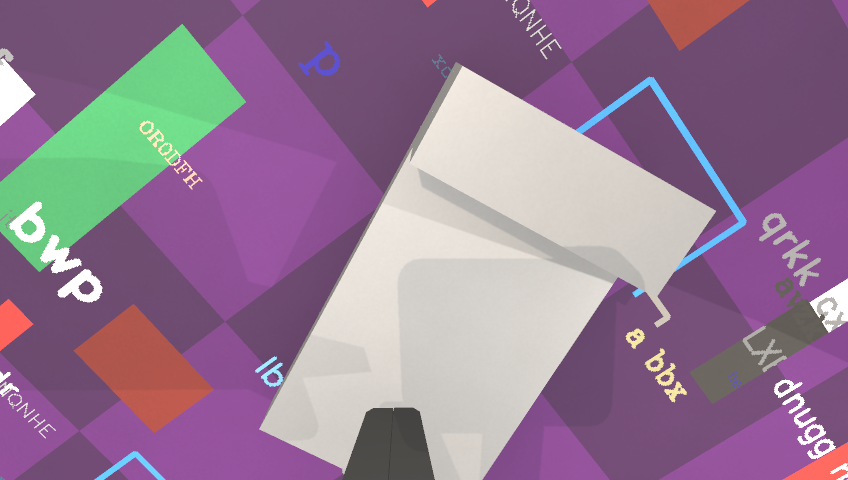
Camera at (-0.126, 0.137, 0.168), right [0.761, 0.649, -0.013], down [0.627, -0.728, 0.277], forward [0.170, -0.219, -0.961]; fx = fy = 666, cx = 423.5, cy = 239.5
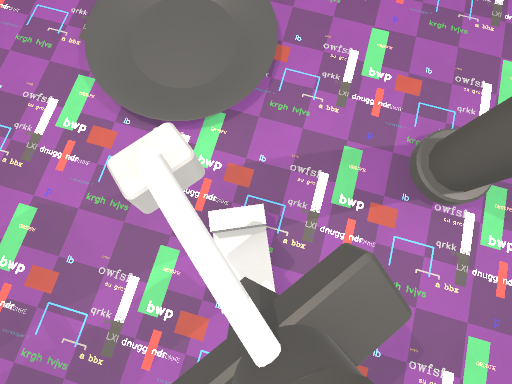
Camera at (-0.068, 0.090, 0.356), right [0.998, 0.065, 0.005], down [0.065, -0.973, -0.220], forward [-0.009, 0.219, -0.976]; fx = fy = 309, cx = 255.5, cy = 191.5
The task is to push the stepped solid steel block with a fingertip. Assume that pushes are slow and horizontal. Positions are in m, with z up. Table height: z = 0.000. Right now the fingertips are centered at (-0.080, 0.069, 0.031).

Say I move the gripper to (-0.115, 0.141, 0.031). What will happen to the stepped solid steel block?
It slides, and turns clockwise by about 5° (seen from above).
